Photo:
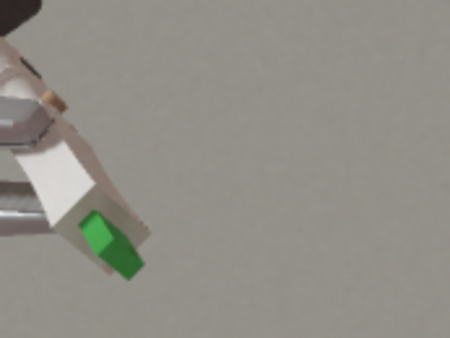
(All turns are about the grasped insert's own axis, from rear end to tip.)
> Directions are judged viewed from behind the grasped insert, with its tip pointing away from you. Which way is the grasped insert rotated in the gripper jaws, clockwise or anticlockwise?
Clockwise
